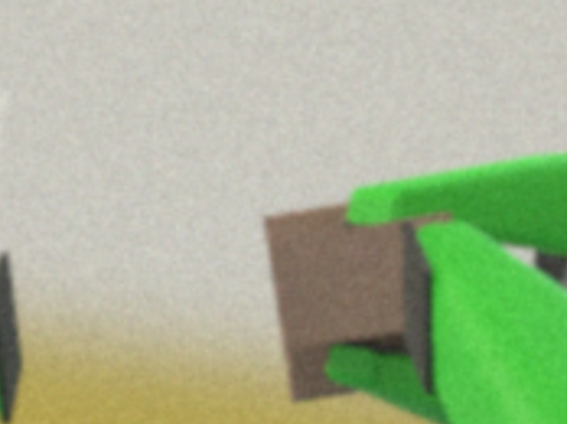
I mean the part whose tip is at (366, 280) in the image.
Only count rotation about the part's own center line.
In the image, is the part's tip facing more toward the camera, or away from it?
Toward
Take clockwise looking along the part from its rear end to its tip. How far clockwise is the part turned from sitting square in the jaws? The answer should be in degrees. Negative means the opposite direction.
+16
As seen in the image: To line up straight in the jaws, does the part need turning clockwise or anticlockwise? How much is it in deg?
Clockwise, 16°
